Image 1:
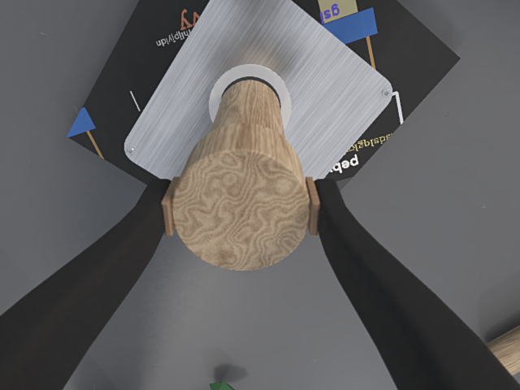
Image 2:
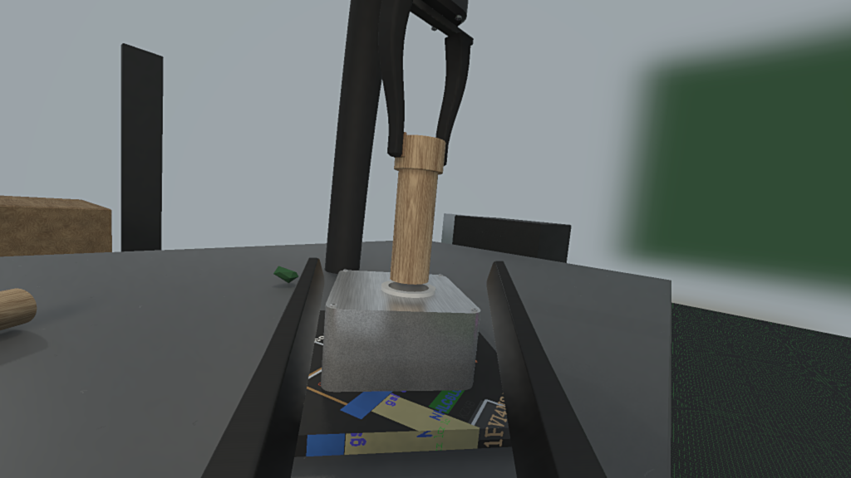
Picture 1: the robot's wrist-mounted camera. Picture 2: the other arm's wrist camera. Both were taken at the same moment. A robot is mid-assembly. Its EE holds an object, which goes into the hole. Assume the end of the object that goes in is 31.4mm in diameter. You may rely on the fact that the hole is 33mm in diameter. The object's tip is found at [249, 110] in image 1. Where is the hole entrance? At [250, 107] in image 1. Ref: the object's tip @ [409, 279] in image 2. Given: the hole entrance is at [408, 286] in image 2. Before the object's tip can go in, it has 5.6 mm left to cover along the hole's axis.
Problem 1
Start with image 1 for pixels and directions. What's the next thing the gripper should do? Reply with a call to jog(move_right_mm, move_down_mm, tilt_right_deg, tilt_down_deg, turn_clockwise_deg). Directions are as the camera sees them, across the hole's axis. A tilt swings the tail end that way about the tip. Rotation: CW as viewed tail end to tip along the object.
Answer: jog(0.0, 0.0, 0, 0, 0)
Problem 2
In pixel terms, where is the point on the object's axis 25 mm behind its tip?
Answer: [248, 124]
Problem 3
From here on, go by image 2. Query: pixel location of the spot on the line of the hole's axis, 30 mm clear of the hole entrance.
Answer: [411, 249]
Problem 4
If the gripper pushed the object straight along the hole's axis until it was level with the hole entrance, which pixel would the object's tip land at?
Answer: [408, 286]
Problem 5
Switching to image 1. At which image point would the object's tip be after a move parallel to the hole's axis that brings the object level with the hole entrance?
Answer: [250, 107]
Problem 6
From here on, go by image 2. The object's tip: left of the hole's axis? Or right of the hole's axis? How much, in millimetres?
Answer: 0 mm
